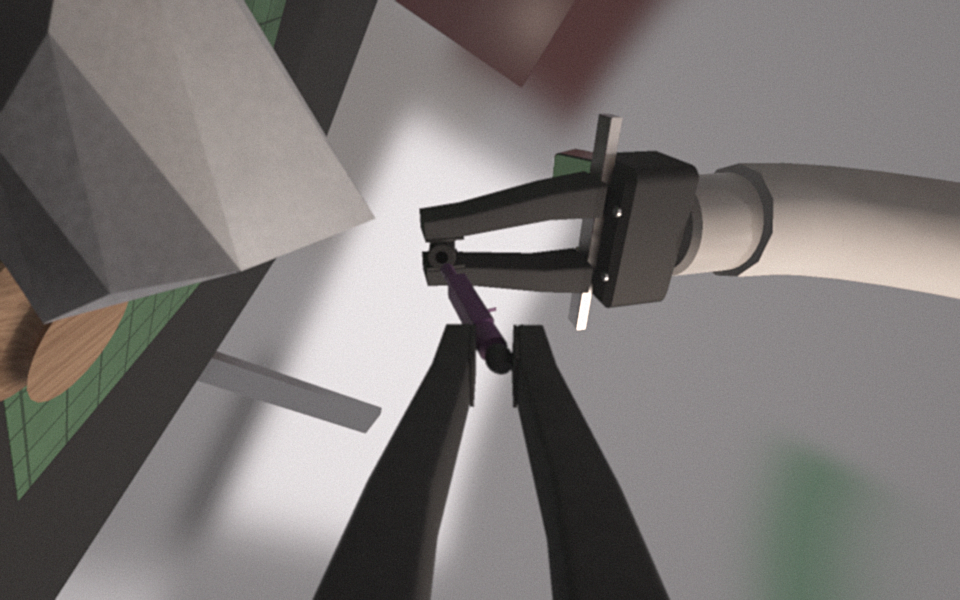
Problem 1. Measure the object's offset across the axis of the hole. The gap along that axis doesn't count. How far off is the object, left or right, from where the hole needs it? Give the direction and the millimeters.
2.5 mm right
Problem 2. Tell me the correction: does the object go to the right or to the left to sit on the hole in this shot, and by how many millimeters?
To the left, 2.5 millimeters
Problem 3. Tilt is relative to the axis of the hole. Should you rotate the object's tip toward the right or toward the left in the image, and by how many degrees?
Toward the right, 16°
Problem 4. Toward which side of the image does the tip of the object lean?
Left
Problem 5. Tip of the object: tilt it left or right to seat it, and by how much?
Right by 16°
